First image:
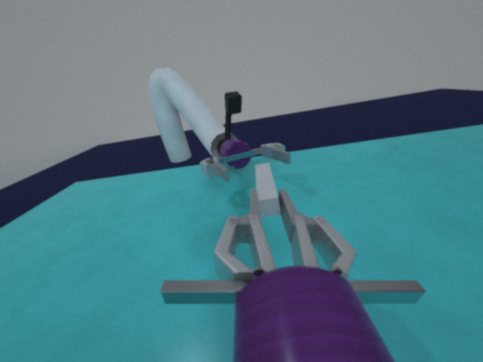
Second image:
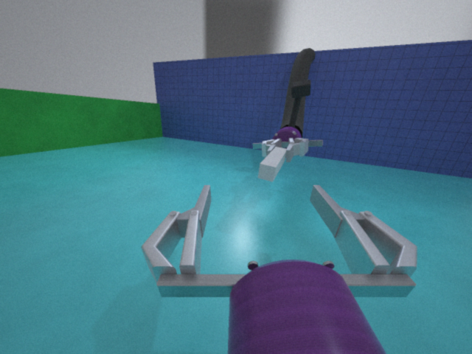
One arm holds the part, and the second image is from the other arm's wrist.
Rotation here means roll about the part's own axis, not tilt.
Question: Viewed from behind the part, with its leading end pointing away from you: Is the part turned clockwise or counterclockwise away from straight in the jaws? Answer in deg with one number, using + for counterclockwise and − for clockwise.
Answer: 13
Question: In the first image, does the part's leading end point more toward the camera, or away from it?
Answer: away
